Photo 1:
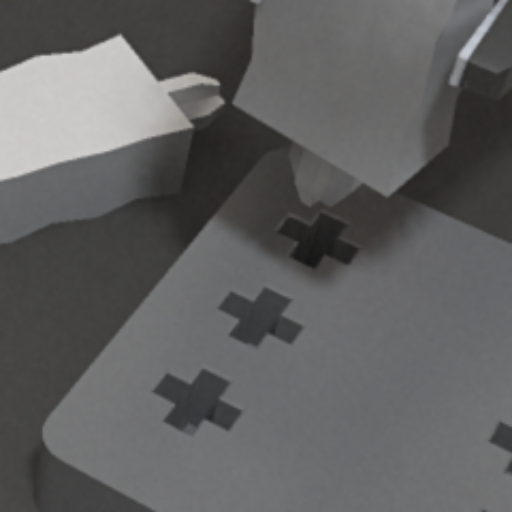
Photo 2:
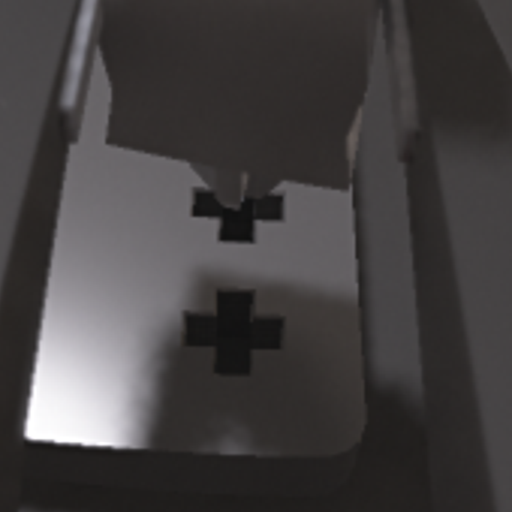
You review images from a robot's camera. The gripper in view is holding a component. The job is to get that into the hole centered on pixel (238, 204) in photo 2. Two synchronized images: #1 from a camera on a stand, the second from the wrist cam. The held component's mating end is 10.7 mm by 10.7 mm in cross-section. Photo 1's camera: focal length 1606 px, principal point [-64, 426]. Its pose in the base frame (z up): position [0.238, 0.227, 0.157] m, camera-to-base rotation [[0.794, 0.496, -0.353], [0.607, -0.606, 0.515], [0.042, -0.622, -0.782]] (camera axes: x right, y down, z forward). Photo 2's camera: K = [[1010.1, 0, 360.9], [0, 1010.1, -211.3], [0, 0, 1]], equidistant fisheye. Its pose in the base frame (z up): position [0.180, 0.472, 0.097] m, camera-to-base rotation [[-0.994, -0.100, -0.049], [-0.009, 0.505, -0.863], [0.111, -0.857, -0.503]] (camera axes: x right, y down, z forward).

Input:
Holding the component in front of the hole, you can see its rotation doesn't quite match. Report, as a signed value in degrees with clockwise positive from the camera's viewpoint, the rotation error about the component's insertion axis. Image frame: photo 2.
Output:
+10 degrees
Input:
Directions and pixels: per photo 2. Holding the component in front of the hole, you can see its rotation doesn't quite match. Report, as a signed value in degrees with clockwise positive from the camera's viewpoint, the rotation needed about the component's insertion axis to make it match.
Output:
-10 degrees
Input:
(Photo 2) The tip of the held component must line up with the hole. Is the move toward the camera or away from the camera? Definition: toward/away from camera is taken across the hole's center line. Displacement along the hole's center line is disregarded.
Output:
Away
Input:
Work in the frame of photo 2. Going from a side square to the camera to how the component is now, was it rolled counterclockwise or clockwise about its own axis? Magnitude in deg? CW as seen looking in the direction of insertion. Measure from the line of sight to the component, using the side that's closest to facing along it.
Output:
Clockwise, 10 degrees
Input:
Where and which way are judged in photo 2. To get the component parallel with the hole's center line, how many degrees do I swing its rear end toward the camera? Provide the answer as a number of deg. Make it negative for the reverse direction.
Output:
0
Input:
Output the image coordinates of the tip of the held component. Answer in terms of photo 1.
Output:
[317, 194]
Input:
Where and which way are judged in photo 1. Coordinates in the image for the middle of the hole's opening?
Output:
[260, 315]
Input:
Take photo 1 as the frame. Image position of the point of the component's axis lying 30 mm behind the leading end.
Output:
[370, 23]
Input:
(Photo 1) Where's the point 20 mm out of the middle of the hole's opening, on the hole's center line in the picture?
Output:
[289, 218]
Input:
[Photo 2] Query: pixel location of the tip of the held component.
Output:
[236, 189]
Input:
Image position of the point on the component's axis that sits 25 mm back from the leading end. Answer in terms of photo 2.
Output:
[243, 41]
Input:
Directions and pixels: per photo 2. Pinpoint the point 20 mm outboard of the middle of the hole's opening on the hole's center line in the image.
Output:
[242, 110]
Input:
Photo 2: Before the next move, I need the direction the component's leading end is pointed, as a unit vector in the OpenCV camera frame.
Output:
[-0.11, 0.86, 0.50]
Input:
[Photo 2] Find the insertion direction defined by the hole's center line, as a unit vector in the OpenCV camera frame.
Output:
[-0.11, 0.86, 0.50]
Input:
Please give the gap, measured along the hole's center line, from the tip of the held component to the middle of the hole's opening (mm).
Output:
17.1 mm
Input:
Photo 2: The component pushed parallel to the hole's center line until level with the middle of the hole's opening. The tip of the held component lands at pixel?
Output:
[233, 265]
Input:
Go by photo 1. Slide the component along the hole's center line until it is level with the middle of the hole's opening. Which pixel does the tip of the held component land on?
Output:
[292, 277]
